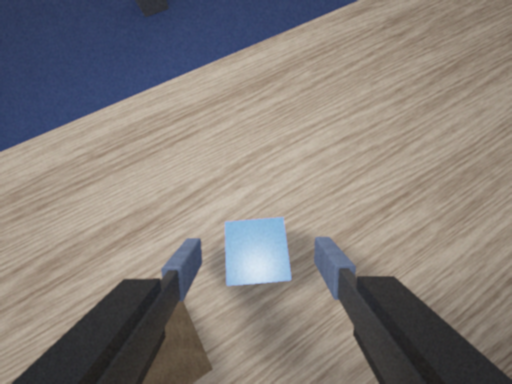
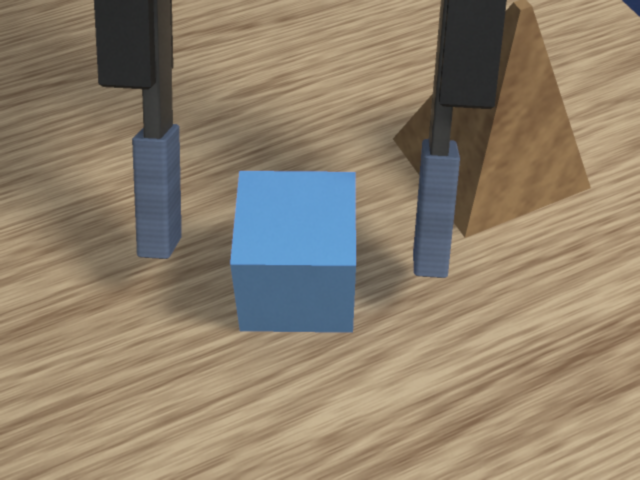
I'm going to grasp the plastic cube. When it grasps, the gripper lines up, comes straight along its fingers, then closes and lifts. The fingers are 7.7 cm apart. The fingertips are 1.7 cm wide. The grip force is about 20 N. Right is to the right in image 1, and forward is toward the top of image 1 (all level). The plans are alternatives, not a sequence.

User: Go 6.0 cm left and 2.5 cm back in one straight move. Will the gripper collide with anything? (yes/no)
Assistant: yes

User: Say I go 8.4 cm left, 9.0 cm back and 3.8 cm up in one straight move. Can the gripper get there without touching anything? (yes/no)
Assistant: no

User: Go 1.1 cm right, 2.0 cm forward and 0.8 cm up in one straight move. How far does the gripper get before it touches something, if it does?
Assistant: All the way
